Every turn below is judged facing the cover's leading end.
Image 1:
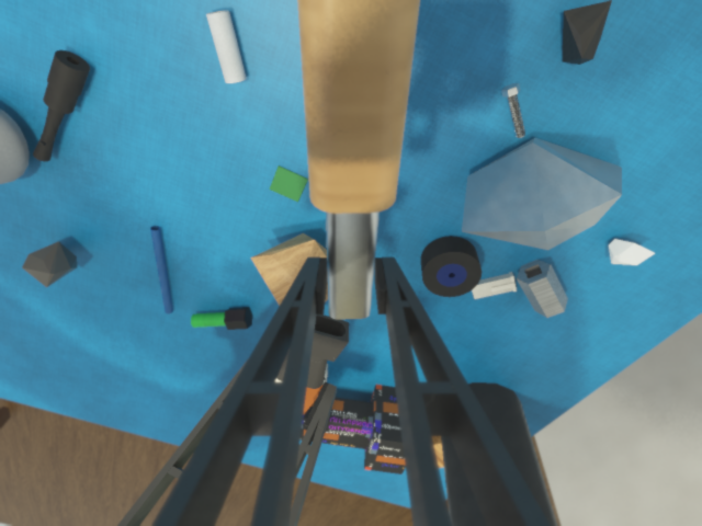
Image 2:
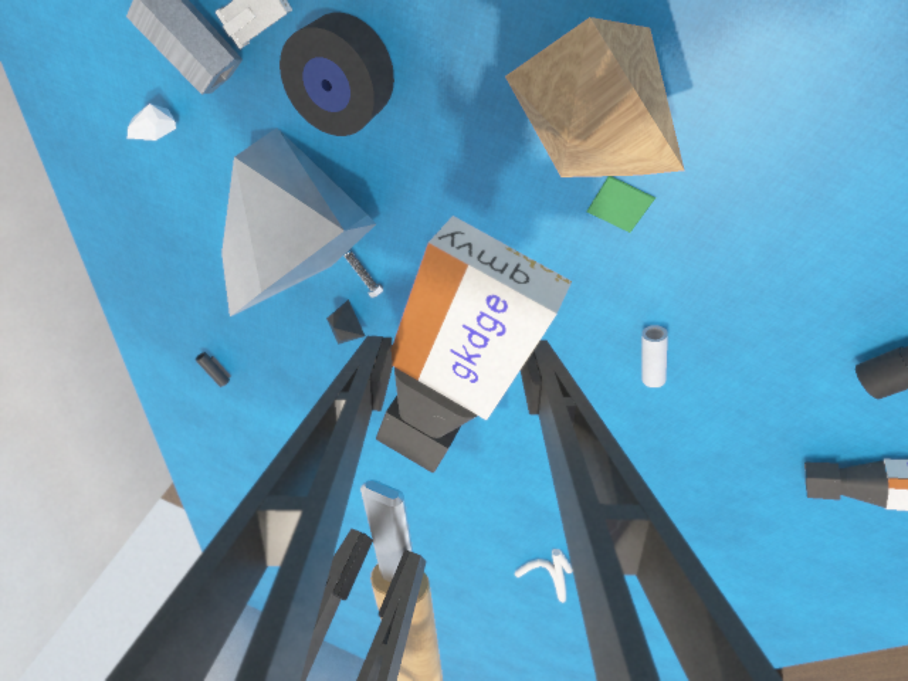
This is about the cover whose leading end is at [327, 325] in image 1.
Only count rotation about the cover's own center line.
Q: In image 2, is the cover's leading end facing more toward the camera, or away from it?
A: away
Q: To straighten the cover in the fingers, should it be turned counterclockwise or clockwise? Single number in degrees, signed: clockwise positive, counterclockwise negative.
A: 23
